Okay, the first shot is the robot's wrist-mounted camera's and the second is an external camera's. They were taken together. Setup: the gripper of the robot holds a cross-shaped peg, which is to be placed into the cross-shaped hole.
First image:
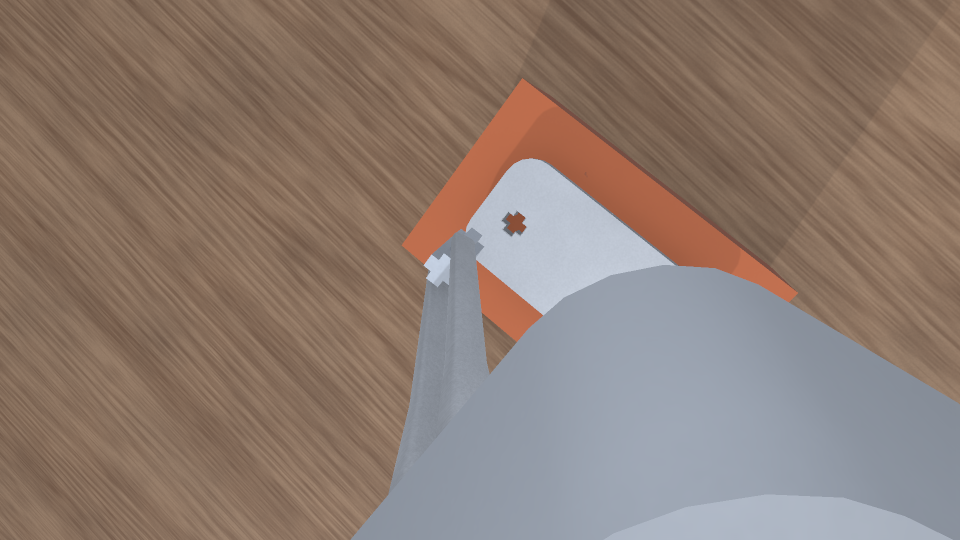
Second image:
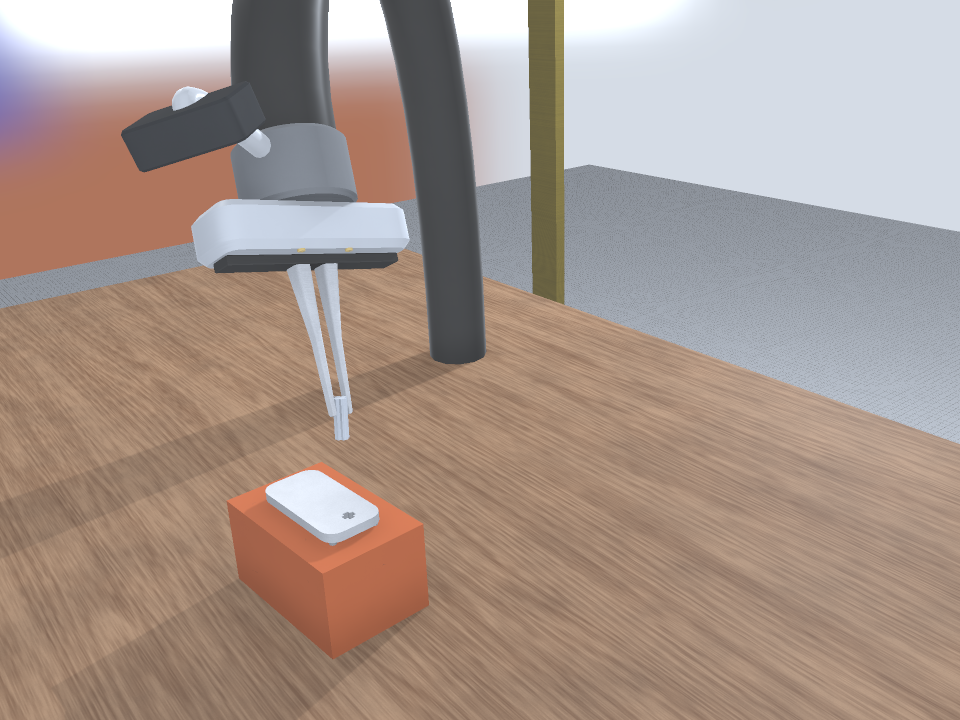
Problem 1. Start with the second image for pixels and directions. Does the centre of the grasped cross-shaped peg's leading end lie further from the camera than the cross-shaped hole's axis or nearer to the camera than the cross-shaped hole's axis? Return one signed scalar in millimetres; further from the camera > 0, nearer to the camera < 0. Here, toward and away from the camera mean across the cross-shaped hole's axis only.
0.6
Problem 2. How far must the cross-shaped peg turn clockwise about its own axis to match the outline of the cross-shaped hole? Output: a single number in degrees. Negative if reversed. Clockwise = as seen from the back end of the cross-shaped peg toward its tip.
0
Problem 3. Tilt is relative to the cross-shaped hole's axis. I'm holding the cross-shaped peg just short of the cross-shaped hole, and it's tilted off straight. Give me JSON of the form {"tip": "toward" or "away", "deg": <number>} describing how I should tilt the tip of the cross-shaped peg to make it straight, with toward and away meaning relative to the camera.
{"tip": "away", "deg": 8}
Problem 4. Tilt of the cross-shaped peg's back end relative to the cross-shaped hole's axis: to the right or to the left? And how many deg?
2° right
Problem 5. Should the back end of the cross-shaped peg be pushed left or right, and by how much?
Left, 2°
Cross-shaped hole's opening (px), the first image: (514, 223)
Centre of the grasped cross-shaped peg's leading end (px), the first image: (469, 242)
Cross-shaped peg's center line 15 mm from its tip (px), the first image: (453, 257)
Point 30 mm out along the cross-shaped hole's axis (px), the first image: (493, 231)
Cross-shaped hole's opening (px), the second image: (348, 515)
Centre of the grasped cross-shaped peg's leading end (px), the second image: (342, 438)
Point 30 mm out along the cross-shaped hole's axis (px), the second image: (344, 473)
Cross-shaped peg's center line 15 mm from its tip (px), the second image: (340, 415)
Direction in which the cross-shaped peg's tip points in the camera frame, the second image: [0.02, 0.97, 0.24]
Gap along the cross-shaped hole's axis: 54.6 mm
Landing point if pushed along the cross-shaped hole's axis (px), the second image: (350, 514)
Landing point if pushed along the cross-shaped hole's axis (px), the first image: (511, 226)
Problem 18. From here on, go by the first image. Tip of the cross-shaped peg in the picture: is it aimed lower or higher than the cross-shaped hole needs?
higher
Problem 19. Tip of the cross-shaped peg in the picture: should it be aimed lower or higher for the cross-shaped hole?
lower
